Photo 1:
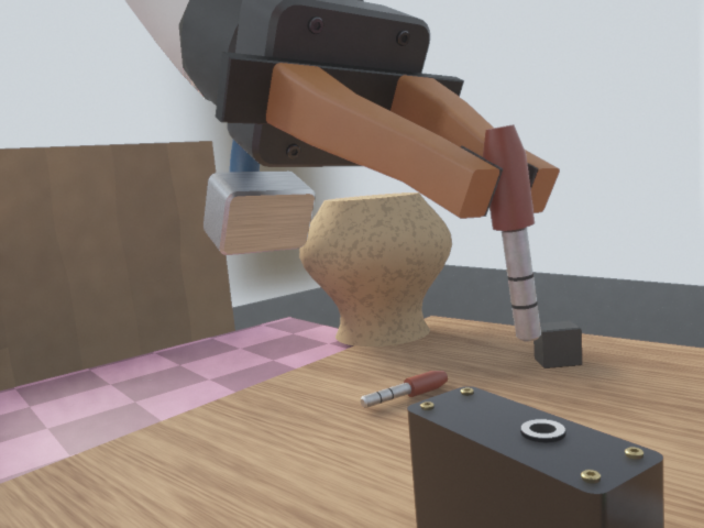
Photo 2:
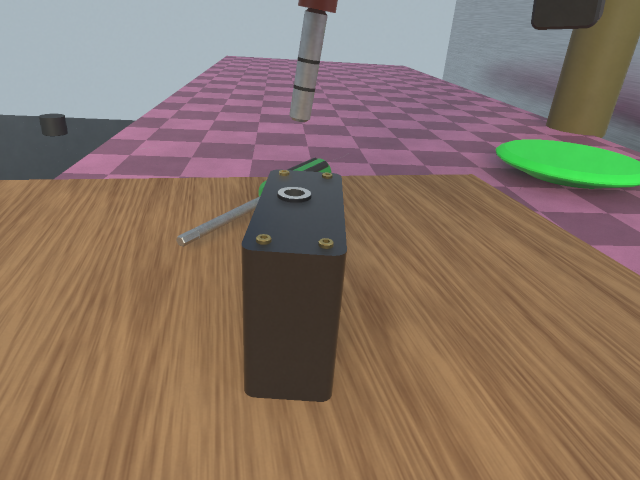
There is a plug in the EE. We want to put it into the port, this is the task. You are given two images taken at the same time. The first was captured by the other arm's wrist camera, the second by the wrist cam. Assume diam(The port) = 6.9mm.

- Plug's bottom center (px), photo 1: (529, 338)
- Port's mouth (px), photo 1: (542, 428)
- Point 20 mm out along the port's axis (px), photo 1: (539, 355)
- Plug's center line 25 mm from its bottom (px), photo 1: (516, 245)
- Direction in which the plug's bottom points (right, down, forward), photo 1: [0.19, 0.96, 0.20]
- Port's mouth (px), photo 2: (294, 192)
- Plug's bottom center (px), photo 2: (299, 120)
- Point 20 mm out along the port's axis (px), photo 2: (296, 132)
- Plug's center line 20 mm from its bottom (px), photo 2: (310, 49)
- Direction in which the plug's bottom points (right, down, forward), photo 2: [-0.17, 0.88, 0.45]
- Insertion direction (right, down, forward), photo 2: [-0.06, 0.89, 0.44]
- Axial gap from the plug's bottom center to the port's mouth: 24.2 mm
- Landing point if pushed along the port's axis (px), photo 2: (296, 195)
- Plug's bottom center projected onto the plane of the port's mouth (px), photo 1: (533, 426)
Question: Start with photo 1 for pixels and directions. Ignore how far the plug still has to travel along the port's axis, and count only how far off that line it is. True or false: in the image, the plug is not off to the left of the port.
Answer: False
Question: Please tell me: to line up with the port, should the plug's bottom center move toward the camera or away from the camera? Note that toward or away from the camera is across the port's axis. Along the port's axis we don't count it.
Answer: Toward
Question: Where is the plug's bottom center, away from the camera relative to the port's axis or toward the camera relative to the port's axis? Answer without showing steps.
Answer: Away
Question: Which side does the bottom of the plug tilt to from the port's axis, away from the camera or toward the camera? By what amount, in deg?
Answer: 5° away
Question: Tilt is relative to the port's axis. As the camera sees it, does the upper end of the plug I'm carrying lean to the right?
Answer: No
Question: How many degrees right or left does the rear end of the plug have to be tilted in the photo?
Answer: 5° right.
